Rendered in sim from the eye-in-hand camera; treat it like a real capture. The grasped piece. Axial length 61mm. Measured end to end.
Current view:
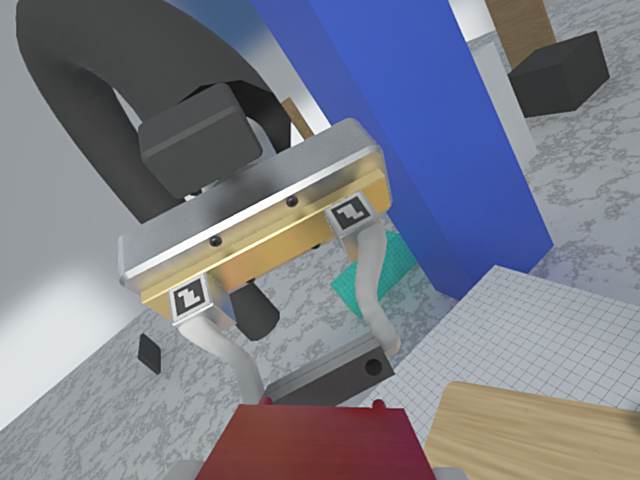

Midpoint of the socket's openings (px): [325, 392]
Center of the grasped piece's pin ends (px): [322, 403]
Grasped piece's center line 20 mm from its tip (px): [319, 439]
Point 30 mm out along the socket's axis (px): [324, 442]
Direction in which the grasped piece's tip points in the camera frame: [0.03, 0.02, 1.00]
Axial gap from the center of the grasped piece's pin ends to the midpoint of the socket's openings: 2.6 mm
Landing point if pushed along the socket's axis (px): [322, 400]
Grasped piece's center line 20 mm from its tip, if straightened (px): [320, 436]
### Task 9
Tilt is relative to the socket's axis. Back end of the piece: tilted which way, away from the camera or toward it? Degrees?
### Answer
Away from the camera, 2°
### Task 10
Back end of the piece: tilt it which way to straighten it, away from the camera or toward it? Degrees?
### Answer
Toward the camera, 2°
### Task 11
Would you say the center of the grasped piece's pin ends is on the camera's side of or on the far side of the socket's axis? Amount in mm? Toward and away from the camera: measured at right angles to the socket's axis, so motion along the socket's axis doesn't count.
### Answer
2.1 mm to the far side
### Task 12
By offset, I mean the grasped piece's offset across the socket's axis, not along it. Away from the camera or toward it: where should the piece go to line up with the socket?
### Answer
Toward it
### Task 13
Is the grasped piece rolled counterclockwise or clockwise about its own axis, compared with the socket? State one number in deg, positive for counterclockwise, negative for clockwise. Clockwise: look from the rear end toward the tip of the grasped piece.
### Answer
-28
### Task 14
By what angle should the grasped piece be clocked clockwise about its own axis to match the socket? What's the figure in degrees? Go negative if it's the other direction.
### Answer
-28
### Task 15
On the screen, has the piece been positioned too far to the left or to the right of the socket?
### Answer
It has been positioned too far to the left.
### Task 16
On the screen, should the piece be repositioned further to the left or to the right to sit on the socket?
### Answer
It should be repositioned further to the right.
